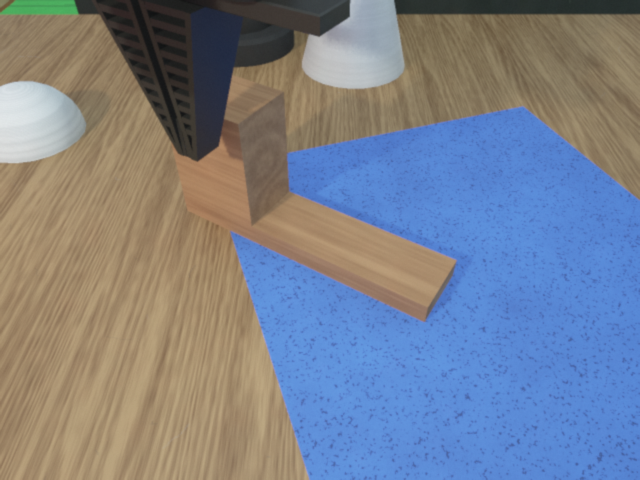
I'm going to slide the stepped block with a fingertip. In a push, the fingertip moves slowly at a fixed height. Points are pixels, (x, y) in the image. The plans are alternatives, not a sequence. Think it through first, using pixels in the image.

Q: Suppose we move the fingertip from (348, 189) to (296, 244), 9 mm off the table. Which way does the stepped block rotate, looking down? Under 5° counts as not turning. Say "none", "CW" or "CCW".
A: Center of mass: (259, 178)
Looking along the push, its line passes 31 mm left of the center of mass.
Pushing on the left turns it clockwise.
Answer: CW

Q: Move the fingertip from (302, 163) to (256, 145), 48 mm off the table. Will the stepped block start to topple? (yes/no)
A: Center of mass: (259, 178)
The push is 48 mm up, and the edge of the base is 41 mm past the center of mass.
Tipping takes table friction over about 0.9, and most tables have less.
Answer: no

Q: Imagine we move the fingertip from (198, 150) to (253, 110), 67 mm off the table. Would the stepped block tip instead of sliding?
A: Center of mass: (259, 178)
The push is 67 mm up, and the edge of the base is 17 mm past the center of mass.
Tipping takes table friction over about 0.3, and most tables have more.
Answer: Yes
